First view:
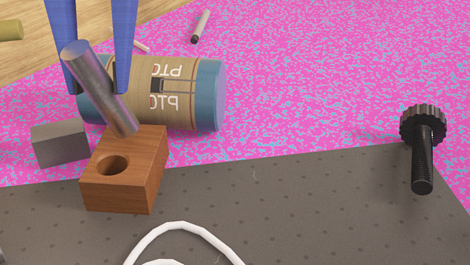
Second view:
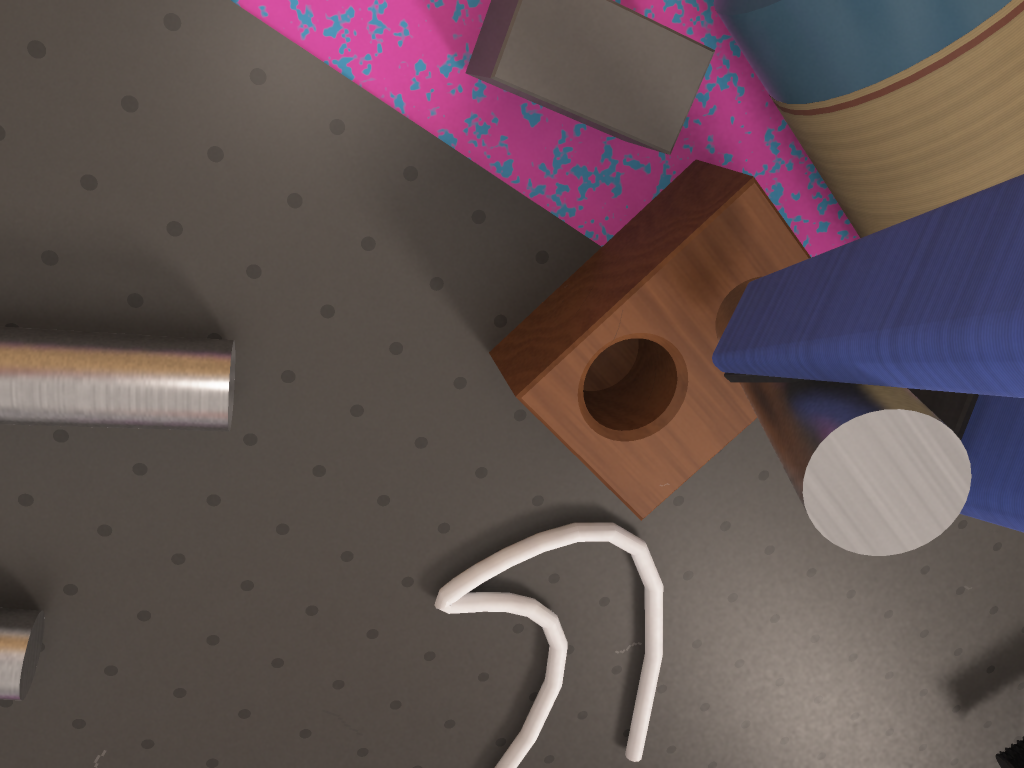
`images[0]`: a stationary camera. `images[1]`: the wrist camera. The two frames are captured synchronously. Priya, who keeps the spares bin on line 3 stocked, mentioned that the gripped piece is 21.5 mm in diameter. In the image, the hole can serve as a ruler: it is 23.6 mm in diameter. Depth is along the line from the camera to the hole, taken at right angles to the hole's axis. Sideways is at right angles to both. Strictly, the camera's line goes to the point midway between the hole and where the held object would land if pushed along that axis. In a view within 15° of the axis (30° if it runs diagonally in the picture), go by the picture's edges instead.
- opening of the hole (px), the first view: [111, 163]
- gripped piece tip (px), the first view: [126, 128]
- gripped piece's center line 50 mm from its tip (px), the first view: [97, 83]
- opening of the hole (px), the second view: [633, 388]
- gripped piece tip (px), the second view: [764, 323]
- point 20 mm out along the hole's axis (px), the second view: [666, 422]
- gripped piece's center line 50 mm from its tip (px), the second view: [822, 400]
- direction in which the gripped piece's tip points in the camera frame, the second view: [0.08, -0.33, 0.94]
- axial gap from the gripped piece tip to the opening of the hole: 9.8 mm
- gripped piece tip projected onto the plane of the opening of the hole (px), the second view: [743, 310]
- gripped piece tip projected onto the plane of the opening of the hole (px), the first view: [128, 138]
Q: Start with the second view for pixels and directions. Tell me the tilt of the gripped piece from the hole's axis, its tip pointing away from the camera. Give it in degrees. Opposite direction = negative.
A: +16
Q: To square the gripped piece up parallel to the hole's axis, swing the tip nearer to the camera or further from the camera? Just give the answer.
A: nearer
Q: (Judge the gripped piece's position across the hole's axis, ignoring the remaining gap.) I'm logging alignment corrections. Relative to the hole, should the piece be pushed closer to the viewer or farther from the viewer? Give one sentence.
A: It should be pushed closer to the viewer.
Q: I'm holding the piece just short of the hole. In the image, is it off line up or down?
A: up
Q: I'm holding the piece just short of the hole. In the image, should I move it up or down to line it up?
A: down
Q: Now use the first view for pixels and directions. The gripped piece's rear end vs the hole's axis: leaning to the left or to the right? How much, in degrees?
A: left, 17°
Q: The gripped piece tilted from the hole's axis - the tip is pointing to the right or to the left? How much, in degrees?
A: right, 17°
